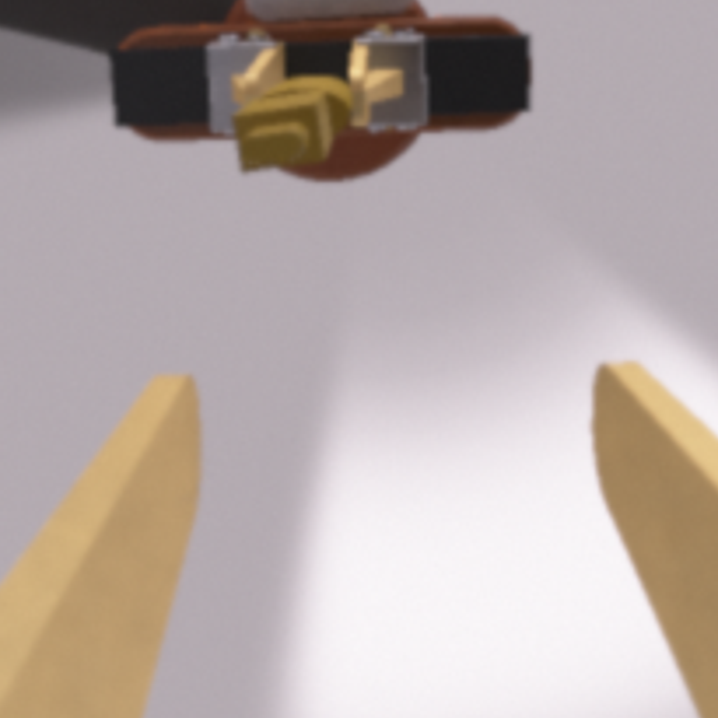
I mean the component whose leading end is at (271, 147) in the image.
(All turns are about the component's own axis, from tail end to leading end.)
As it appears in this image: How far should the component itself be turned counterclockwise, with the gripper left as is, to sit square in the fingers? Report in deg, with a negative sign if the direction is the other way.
-6
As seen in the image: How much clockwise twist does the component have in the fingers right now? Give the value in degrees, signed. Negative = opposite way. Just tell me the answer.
-6
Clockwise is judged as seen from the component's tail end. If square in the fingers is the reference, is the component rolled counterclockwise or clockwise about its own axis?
clockwise
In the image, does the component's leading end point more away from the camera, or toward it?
toward
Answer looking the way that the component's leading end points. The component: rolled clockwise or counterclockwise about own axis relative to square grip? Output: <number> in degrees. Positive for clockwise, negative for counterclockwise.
6
